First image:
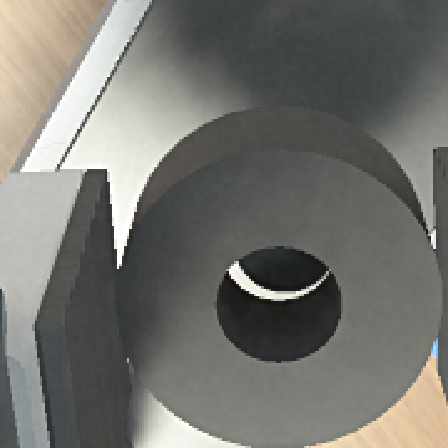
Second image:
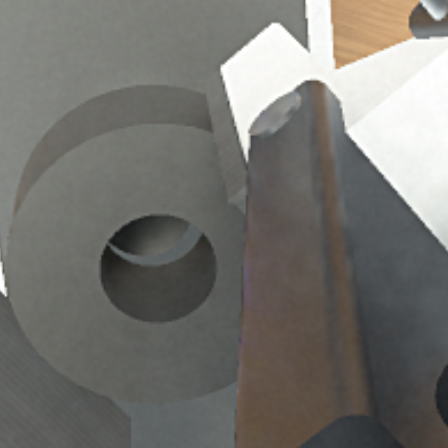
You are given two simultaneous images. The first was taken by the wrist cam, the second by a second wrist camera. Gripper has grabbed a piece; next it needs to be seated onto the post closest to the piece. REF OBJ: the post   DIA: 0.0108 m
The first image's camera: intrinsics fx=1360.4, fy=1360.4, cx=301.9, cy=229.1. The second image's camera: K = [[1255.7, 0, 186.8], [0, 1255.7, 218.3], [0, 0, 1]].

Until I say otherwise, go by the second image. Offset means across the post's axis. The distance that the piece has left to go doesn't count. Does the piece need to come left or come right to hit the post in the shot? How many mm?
Left, 0.9 mm
